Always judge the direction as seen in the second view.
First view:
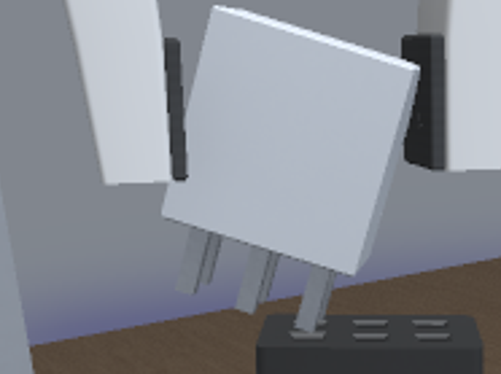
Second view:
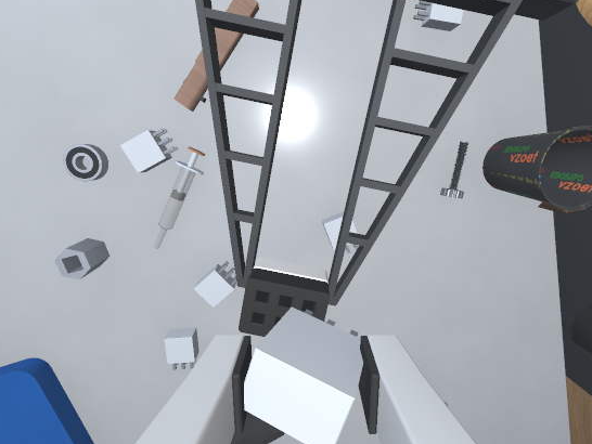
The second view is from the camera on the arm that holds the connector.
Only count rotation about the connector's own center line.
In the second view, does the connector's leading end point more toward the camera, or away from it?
away

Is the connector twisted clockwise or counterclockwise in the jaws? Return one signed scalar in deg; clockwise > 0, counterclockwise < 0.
+19
